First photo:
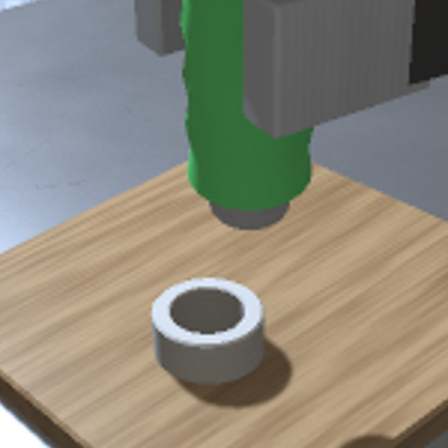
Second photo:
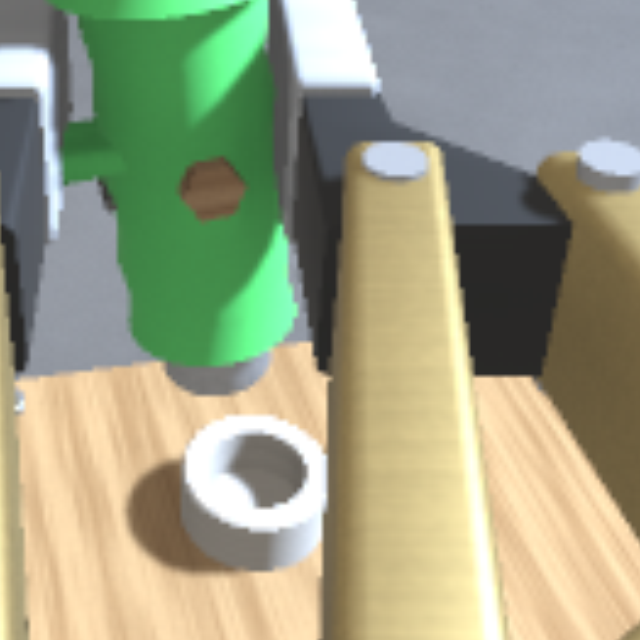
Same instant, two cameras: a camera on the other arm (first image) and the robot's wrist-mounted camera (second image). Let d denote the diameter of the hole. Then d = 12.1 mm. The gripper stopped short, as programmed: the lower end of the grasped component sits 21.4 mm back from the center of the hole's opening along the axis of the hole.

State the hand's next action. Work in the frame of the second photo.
Swing the grasped component's upper end 8.1° to the right and 3.5° toward the viewer, pivoting on its tip. Shift the grasped component 5.2 mm to the right and 5.2 mm away from the viewer. Then slide it straight in.
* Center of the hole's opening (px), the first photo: x=207, y=309
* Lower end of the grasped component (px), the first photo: x=249, y=205
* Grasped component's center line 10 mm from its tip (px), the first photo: x=249, y=152
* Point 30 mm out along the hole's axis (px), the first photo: x=200, y=148
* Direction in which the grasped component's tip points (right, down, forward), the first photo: [0.12, 0.77, 0.63]
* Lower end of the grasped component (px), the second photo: x=217, y=362
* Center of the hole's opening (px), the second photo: x=255, y=467
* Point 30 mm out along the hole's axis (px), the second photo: x=270, y=275
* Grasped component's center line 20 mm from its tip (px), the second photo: x=197, y=208
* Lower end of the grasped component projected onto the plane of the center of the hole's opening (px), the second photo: x=210, y=496
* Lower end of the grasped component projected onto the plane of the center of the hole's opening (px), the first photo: x=251, y=318
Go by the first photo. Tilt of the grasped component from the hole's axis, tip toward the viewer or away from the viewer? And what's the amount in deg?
Away, 8.8°
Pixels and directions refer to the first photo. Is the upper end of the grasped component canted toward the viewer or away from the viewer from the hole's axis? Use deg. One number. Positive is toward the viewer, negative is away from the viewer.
8.8
